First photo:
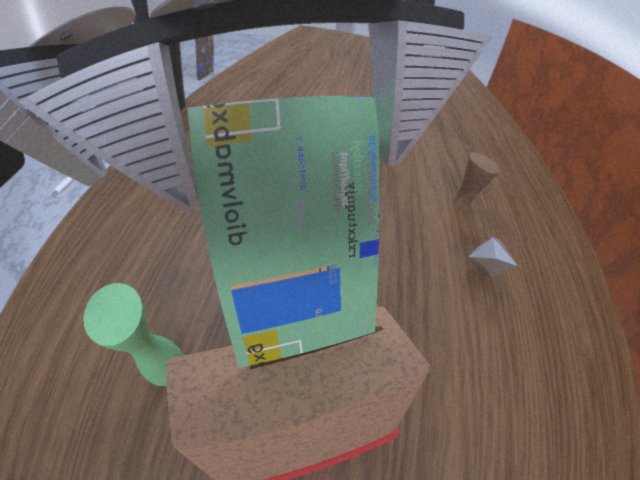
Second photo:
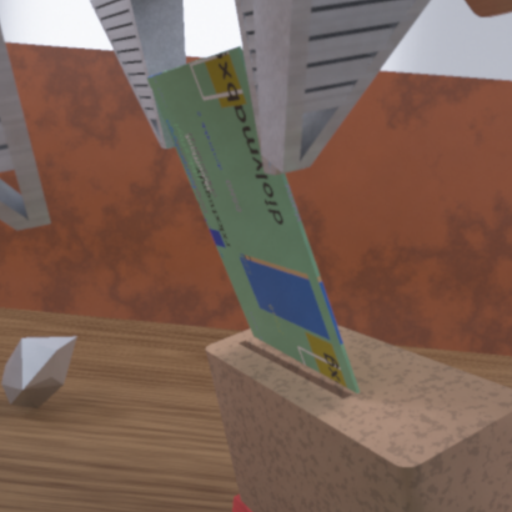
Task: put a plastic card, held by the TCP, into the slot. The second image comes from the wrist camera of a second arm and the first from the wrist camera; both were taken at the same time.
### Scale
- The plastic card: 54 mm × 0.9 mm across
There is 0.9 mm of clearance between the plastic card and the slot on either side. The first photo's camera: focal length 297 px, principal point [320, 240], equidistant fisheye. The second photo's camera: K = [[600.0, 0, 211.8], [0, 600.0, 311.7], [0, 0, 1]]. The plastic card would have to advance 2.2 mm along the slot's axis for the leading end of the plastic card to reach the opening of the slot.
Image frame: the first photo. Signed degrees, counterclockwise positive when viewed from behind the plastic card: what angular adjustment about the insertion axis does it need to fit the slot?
+2
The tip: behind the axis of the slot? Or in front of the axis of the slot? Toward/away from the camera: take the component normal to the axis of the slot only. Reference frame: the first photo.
In front
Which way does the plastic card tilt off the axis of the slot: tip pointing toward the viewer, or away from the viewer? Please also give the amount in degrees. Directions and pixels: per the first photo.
Toward, 10 degrees
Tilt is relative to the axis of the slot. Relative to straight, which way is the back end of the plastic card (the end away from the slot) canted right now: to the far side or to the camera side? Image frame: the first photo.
Far side
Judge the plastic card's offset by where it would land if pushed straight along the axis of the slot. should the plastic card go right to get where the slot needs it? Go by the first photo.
yes
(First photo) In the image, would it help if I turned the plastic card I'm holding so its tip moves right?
No
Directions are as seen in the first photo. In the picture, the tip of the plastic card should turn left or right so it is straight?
left
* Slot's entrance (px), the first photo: [320, 347]
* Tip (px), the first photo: [310, 350]
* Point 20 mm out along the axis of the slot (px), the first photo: [321, 312]
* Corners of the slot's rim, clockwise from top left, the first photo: [249, 363], [380, 324], [383, 329], [250, 369]
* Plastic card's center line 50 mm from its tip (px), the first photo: [298, 222]
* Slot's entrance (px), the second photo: [287, 365]
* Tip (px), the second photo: [299, 361]
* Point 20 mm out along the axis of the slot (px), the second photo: [275, 302]
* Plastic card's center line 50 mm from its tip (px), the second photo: [239, 204]
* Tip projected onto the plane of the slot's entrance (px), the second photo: [301, 367]
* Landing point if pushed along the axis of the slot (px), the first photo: [310, 353]
